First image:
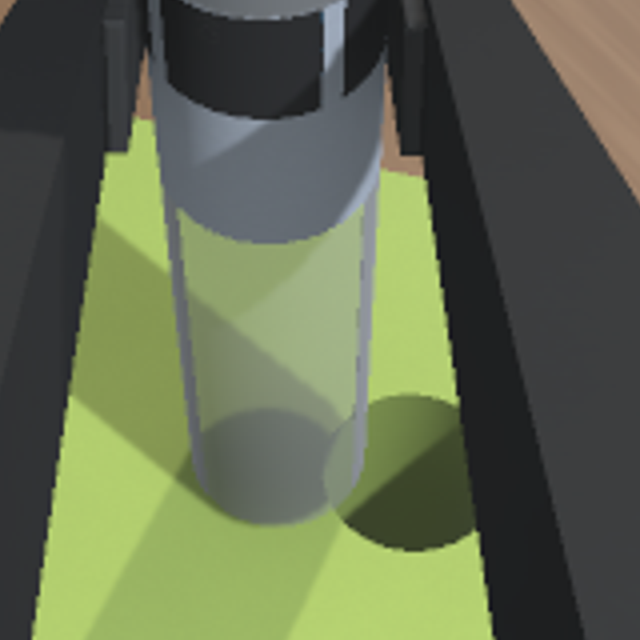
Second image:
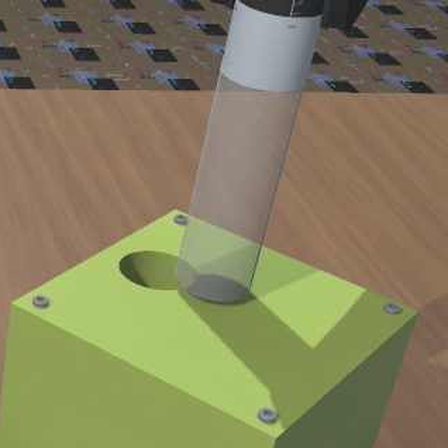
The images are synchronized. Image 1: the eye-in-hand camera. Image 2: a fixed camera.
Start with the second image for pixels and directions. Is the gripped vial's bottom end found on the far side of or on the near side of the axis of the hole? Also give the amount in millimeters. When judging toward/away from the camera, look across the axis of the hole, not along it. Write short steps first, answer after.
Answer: The second image: bottom at (211, 284), hole at (157, 270)
The first image: bottom at (278, 453), hole at (412, 471)
Let g be the gap along the axis, d the offset away from the second image's camera, and s the offset to the right in the second image
s ≈ 15.4 mm
In the second image it looks -1.2 mm out along the axis: 0.87 g + 0.49 d - 0.01 s = -1.2
In the first image it looks -0.4 mm out along the axis: 0.45 g - 0.82 d - 0.35 s = -0.4
Solving: g = 1.7 mm, d = -5.2 mm
Answer: 5.2 mm to the near side
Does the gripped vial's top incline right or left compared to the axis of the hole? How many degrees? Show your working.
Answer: Bottom at (211, 284)
50 mm back along its center line: (253, 115)
If it were straight, that would be at (249, 114)
The difference has a component of 4.2 px right
At about 4.07 px/mm, that's 4.2 / 4.07 = 1.0 mm
Its top leans asin(1.0 / 50) = 1° that way, so its bottom points left
Answer: 1° right
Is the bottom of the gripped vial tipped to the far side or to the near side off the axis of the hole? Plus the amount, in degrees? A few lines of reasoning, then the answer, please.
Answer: Bottom at (211, 284)
50 mm back along its center line: (253, 115)
If it were straight, that would be at (249, 114)
The difference has a component of 0.7 px to the near side
At about 1.49 px/mm, that's 0.7 / 1.49 = 0.5 mm
Its top leans asin(0.5 / 50) = 1° that way, so its bottom points to the far side
Answer: 1° to the far side
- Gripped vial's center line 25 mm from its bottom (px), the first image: (275, 349)
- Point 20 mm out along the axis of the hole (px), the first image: (424, 392)
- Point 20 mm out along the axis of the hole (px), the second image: (169, 206)
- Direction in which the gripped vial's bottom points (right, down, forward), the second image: [-0.08, 0.82, 0.57]
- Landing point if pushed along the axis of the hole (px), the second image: (210, 289)
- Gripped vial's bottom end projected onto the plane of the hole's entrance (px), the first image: (278, 460)
